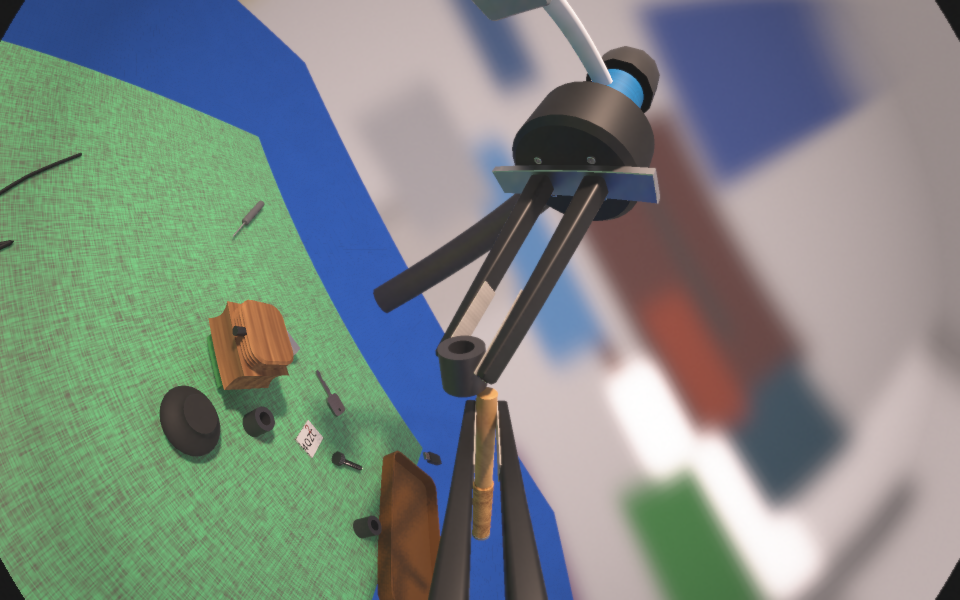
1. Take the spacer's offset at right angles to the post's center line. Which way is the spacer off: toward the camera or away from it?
Away from the camera, 4 mm.

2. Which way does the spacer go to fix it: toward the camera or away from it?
Toward the camera, 4 mm.

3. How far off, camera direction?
4 mm too far from the camera.

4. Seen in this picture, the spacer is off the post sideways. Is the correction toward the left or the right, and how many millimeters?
Toward the right, 10 mm

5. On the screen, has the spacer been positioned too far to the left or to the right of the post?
It has been positioned too far to the left.

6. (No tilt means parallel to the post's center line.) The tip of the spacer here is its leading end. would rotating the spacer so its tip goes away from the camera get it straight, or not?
no

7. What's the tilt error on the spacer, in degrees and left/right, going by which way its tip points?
5° right

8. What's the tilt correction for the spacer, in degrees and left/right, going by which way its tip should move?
5° left

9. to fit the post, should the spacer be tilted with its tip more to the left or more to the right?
left
